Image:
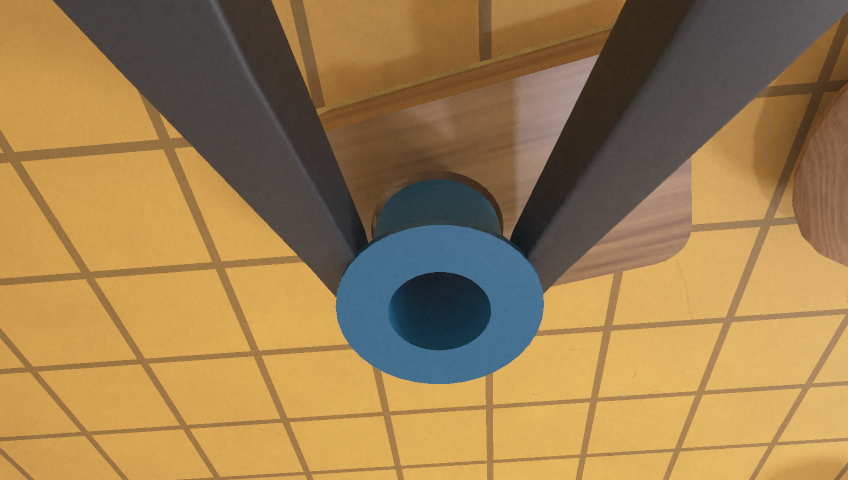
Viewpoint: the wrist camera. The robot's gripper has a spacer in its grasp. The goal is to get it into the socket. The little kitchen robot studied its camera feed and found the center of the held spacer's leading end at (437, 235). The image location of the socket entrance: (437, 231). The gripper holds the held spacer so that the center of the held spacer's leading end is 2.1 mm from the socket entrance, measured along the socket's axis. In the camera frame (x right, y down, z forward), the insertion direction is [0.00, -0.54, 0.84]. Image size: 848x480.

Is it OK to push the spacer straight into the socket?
Yes. It's lined up and straight, so push it straight in.

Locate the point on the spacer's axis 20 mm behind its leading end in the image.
(438, 280)

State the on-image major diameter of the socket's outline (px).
132

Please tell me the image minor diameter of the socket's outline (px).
112

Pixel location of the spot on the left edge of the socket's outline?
(371, 233)

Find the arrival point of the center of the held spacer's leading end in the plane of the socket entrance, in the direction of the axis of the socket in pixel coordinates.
(437, 231)

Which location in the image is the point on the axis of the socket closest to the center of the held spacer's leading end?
(437, 235)

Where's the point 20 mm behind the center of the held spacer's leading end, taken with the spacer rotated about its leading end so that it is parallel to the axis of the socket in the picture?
(438, 280)
